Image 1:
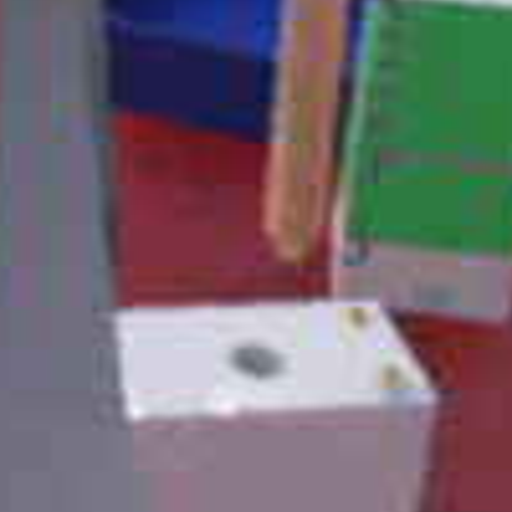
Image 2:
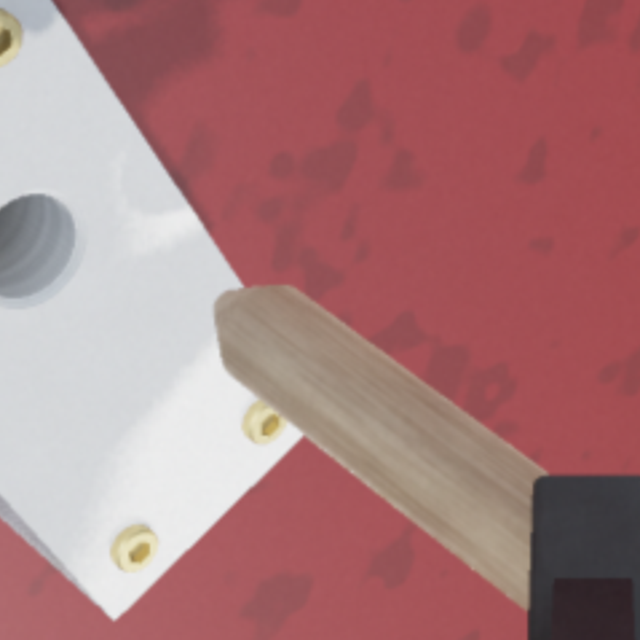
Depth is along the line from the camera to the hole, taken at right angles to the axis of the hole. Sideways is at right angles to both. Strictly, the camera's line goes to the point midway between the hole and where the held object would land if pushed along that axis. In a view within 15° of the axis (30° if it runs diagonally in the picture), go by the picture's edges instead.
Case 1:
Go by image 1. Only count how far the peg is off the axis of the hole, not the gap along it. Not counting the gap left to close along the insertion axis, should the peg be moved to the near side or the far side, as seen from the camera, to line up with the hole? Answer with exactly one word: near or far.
far
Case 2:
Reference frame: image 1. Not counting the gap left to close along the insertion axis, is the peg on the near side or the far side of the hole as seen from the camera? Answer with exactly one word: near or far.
near
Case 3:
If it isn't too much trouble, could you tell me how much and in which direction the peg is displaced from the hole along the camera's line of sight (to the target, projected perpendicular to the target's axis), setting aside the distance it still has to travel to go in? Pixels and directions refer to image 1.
5.1 mm toward the camera
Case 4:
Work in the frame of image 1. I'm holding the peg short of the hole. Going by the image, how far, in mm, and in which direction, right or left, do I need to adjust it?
2.3 mm, left
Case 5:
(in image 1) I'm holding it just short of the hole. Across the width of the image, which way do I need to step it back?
To the left.
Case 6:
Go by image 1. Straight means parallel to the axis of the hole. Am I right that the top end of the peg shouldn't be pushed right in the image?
No
